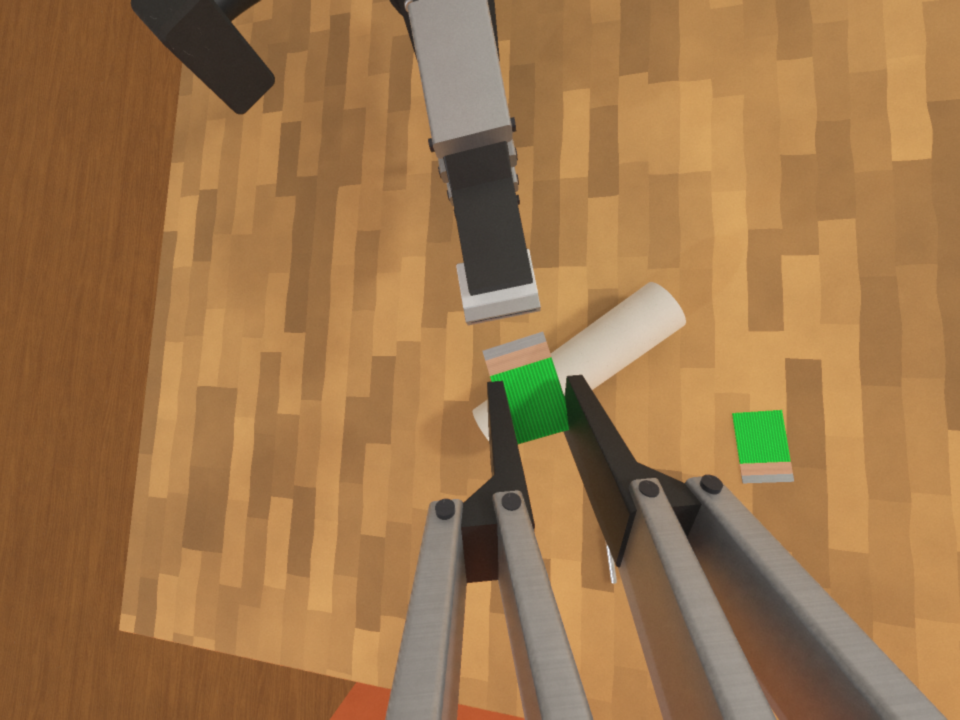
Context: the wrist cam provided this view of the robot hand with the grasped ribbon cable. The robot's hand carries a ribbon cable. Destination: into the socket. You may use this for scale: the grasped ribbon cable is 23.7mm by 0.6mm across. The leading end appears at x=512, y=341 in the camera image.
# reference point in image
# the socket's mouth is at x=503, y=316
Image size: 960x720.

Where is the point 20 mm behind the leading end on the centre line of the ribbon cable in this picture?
x=528, y=392
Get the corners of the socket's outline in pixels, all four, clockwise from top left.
x=470, y=322, x=535, y=309, x=535, y=310, x=471, y=323
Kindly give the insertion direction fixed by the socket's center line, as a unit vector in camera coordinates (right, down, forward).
[-0.16, -0.97, 0.18]
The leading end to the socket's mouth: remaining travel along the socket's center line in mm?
10.5 mm
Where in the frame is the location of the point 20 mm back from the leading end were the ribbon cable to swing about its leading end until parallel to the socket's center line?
x=522, y=394
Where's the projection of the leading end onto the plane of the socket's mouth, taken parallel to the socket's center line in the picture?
x=507, y=314
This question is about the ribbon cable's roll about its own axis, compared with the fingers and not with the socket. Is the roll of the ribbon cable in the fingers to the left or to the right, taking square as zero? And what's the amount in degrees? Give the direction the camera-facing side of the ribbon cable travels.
12° left
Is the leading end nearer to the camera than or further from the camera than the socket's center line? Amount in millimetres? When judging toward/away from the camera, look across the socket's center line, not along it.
1.0 mm nearer
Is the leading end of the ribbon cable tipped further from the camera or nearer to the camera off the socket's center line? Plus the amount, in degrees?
0°
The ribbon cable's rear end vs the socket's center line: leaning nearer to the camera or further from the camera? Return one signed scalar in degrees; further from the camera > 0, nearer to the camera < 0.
0
